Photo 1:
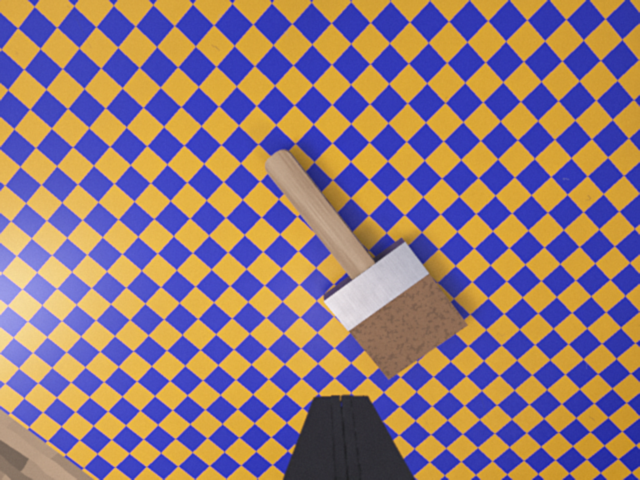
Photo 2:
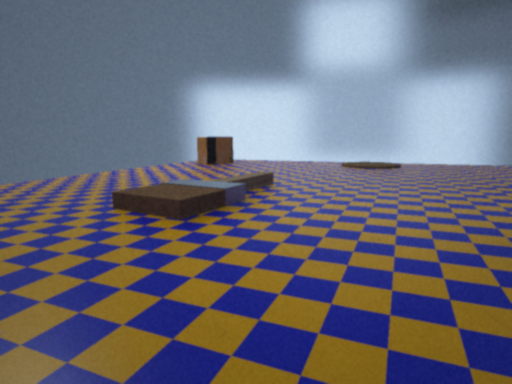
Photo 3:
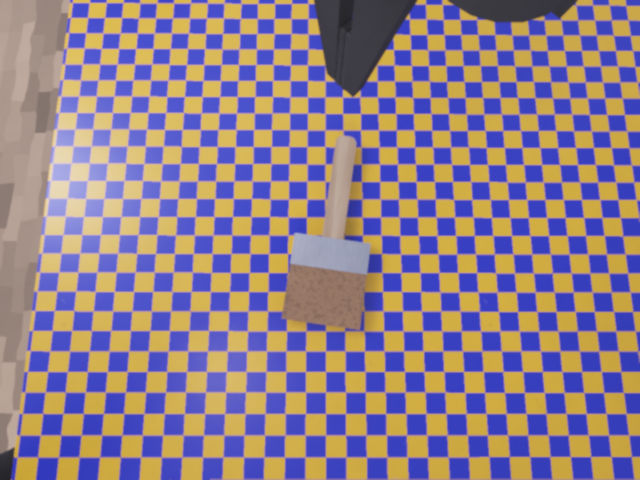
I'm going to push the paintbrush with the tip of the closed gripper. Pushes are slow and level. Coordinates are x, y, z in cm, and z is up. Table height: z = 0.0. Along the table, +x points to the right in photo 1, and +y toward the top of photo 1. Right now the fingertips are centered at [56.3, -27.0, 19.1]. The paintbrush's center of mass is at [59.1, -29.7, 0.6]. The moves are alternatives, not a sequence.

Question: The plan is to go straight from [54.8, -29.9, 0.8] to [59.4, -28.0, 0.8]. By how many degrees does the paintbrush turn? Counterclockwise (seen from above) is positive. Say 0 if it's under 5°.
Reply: -22

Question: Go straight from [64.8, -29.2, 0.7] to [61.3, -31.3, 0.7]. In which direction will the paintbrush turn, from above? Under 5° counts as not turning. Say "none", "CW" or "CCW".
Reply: CW

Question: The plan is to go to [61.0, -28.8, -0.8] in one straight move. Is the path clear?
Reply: No

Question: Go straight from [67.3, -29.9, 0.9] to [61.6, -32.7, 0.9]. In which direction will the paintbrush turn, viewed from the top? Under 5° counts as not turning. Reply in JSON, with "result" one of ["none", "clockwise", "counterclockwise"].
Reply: {"result": "clockwise"}

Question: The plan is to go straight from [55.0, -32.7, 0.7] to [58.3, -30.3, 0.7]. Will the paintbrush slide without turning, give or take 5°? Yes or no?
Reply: Yes

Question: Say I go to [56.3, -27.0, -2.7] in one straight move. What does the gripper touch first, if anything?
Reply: The paintbrush

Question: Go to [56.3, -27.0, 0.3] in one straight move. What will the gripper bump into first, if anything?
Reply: The paintbrush

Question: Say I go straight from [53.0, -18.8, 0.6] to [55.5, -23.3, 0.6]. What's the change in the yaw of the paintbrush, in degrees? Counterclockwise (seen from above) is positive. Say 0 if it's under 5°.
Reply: 0

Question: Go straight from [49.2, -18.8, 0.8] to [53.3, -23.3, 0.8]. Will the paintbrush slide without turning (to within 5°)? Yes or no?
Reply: Yes

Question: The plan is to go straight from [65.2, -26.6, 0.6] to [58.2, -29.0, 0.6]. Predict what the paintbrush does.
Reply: It slides, and turns counterclockwise by about 25° (seen from above).

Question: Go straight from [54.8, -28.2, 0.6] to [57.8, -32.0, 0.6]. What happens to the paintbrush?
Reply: It slides, and turns counterclockwise by about 15° (seen from above).

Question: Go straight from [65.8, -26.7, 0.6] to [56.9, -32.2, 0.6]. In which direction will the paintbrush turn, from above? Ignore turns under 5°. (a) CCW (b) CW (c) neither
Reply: b

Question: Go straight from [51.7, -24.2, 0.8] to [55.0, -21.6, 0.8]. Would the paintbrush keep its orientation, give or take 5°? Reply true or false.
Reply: false
